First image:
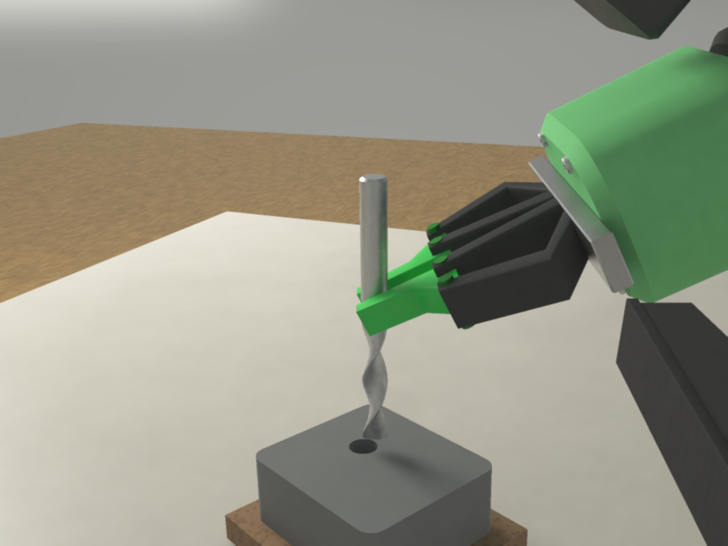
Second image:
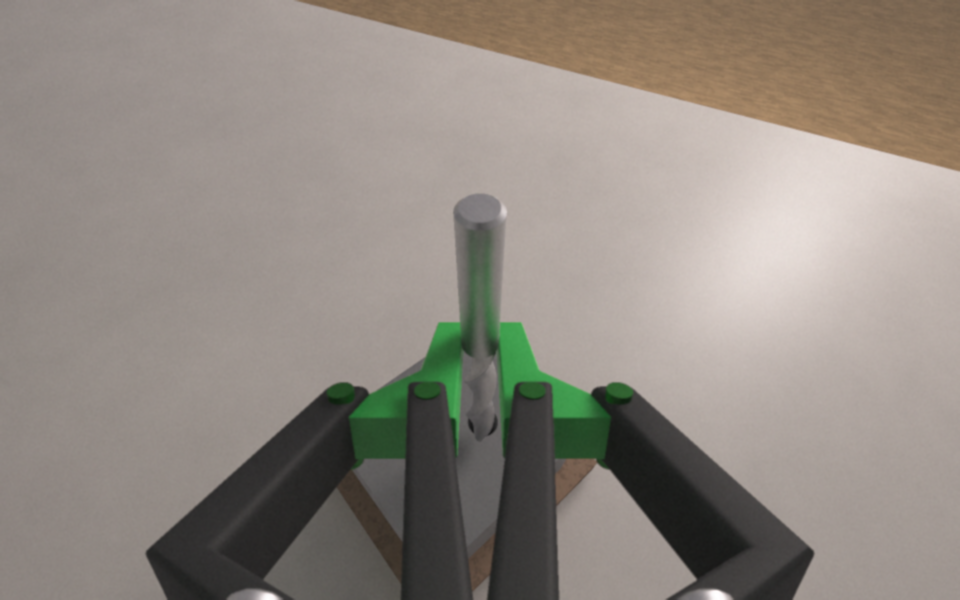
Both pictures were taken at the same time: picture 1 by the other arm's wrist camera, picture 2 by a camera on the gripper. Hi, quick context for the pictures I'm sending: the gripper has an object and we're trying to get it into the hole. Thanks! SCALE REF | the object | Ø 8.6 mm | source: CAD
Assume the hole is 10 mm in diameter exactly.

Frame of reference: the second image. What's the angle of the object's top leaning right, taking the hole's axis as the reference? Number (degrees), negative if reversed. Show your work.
Lower end at (479, 428)
50 mm back along its center line: (479, 344)
If it were straight, that would be at (490, 342)
The difference has a component of 9.7 px left
At about 4.37 px/mm, that's 9.7 / 4.37 = 2.2 mm
Its top leans asin(2.2 / 50) = 3° that way, so its lower end points right
Answer: -3

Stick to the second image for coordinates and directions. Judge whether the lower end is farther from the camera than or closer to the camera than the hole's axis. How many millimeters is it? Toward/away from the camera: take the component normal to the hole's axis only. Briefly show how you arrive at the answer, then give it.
The second image: lower end at (479, 428), hole at (482, 421)
The first image: lower end at (375, 436), hole at (363, 446)
Let g be the gap along the axis, d the offset away from the second image's camera, and s the offset to the right in the second image
s ≈ -0.7 mm
In the second image it looks -2.2 mm out along the axis: 0.4 g + 0.92 d = -2.2
In the first image it looks 3.1 mm out along the axis: 0.86 g + 0.07 d + 0.5 s = 3.1
Solving: g = 4.4 mm, d = -4.3 mm
Answer: closer, 4.3 mm

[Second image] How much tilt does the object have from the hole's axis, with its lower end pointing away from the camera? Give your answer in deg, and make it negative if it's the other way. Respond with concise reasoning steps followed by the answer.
Lower end at (479, 428)
50 mm back along its center line: (479, 344)
If it were straight, that would be at (490, 342)
The difference has a component of 3.2 px closer to the camera
At about 3.69 px/mm, that's 3.2 / 3.69 = 0.9 mm
Its top leans asin(0.9 / 50) = 1° that way, so its lower end points farther from the camera
Answer: 1
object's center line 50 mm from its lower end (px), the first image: (374, 301)
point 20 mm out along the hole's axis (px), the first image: (362, 393)
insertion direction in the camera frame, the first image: [0.02, 0.95, 0.31]
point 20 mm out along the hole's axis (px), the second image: (486, 394)
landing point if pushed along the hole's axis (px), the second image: (479, 434)
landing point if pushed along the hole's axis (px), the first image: (375, 447)

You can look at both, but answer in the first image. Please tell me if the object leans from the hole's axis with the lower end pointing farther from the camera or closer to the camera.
farther

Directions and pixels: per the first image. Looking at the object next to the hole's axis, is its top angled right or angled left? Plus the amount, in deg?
right, 1°

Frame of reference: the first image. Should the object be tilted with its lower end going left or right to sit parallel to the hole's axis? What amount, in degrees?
right, 1°
